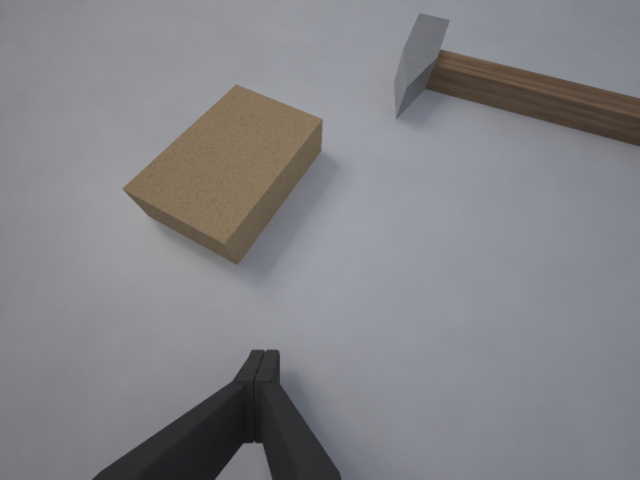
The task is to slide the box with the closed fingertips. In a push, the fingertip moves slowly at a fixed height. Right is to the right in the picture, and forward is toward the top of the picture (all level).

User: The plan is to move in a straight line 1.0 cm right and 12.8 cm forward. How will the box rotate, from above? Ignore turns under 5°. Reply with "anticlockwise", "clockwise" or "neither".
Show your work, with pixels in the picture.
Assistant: The push goes from (265, 376) to (299, 144).
In the picture, it goes mostly up.
The center of mass is at (236, 167). Projected to the push's height, it's at (238, 173).
The push's line passes right of the center of mass.
Pushing up, right of the center of mass, turns it counterclockwise.
Answer: anticlockwise
